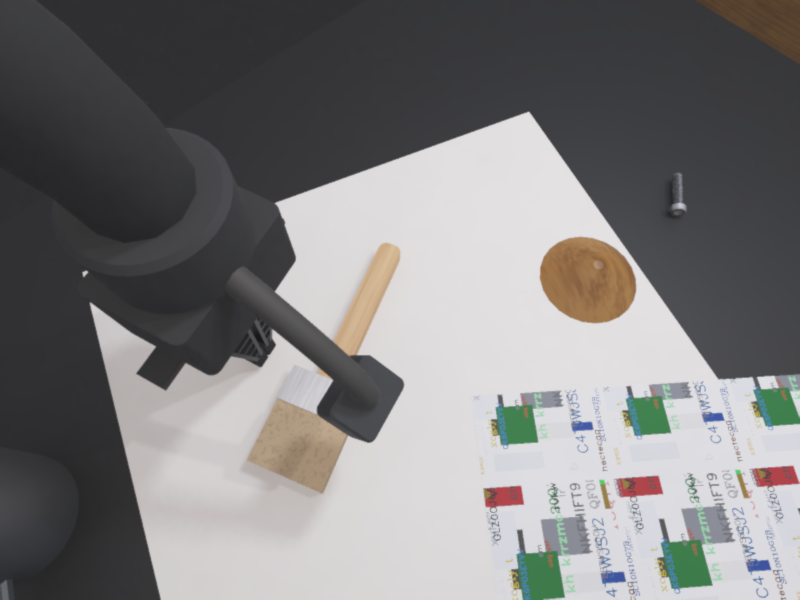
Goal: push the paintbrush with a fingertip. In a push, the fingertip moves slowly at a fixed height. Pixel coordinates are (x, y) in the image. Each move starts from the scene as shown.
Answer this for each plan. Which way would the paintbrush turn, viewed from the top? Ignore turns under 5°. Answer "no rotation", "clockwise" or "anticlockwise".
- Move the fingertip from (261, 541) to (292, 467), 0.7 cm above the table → no rotation
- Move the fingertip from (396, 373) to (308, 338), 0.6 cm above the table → anticlockwise
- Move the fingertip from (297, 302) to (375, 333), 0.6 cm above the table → clockwise
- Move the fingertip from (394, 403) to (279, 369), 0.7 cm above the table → clockwise
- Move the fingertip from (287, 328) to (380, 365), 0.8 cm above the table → clockwise
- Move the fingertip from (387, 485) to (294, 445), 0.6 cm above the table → clockwise
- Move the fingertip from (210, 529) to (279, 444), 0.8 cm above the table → no rotation
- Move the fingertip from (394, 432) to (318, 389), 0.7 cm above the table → clockwise
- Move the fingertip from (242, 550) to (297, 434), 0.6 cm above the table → no rotation
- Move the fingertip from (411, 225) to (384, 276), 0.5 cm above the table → no rotation
